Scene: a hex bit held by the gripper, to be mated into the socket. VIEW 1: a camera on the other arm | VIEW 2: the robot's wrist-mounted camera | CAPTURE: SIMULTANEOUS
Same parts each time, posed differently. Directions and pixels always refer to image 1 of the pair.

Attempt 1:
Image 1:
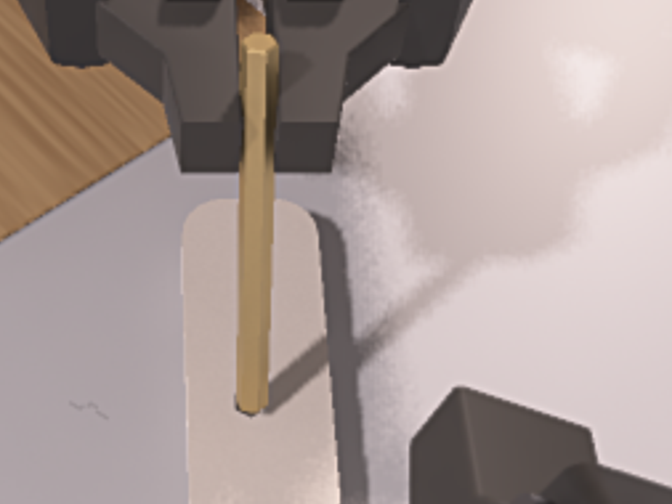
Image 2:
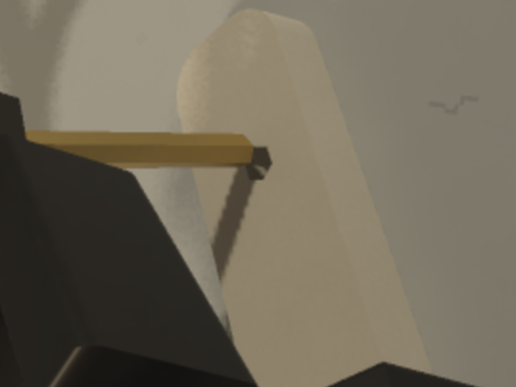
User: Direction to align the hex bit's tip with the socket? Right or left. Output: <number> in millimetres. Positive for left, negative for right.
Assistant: 0.3
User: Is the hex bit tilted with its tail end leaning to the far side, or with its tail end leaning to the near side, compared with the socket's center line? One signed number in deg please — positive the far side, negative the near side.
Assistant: 12
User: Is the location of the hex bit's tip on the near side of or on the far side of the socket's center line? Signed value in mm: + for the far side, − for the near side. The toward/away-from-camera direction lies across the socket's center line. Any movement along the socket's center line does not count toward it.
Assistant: -1.5
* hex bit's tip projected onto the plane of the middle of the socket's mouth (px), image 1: x=251, y=411
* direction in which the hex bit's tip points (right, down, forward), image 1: [-0.02, 0.67, 0.74]

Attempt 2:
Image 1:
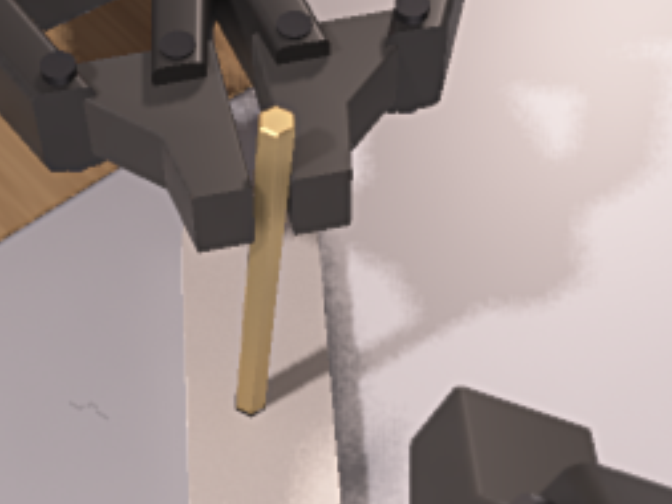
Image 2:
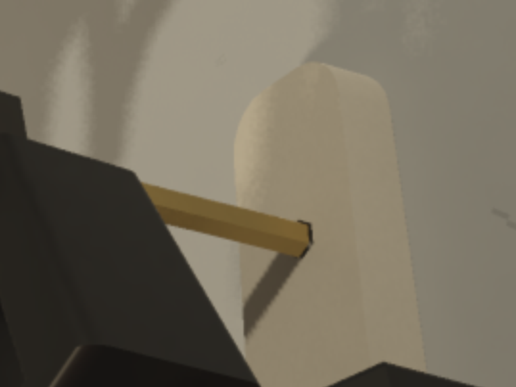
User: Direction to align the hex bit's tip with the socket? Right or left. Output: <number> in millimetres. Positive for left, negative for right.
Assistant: 0.0
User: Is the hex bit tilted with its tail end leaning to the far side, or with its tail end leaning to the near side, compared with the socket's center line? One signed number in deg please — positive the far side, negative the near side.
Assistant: 0
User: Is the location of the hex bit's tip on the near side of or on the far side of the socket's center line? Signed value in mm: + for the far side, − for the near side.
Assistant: 0.1
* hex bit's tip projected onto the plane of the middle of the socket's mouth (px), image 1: x=250, y=401
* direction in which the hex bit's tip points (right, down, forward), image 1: [-0.05, 0.50, 0.87]

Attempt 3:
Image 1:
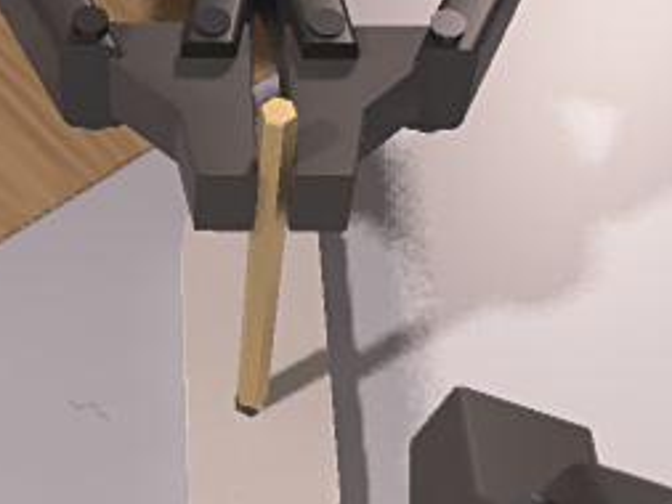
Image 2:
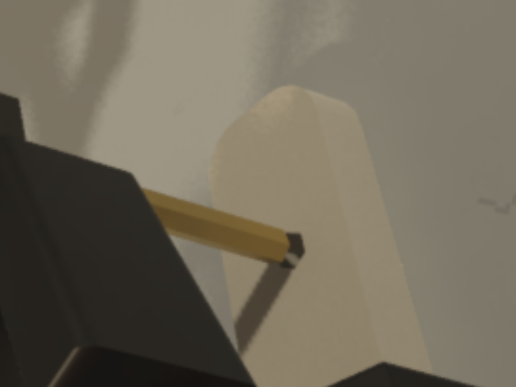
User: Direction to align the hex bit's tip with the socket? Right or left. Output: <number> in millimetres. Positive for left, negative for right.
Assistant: 0.1
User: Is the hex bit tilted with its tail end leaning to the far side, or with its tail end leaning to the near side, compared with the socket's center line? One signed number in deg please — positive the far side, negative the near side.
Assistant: 0
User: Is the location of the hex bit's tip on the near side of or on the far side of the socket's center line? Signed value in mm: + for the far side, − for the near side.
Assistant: 0.0
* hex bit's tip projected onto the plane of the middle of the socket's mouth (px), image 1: x=251, y=402
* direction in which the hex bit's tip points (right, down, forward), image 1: [-0.05, 0.50, 0.87]

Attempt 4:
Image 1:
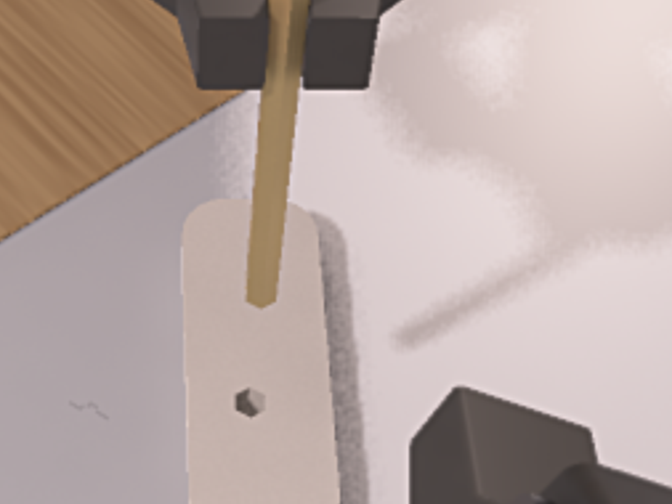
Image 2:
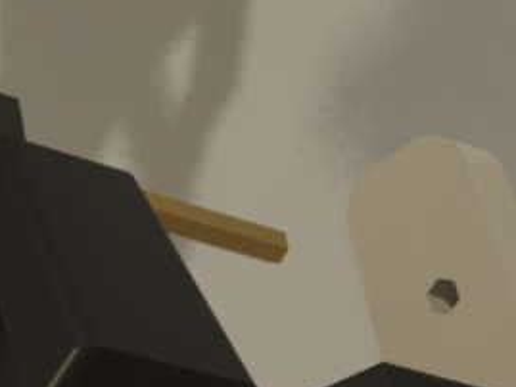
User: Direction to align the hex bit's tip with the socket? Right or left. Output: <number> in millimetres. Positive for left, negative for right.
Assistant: 0.0
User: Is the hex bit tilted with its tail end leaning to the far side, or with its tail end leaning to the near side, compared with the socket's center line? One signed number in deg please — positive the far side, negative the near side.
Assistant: 0
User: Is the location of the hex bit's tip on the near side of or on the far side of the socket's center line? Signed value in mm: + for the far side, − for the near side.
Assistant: 0.0
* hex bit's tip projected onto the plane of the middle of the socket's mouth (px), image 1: x=250, y=402
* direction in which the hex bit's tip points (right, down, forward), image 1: [-0.05, 0.50, 0.87]
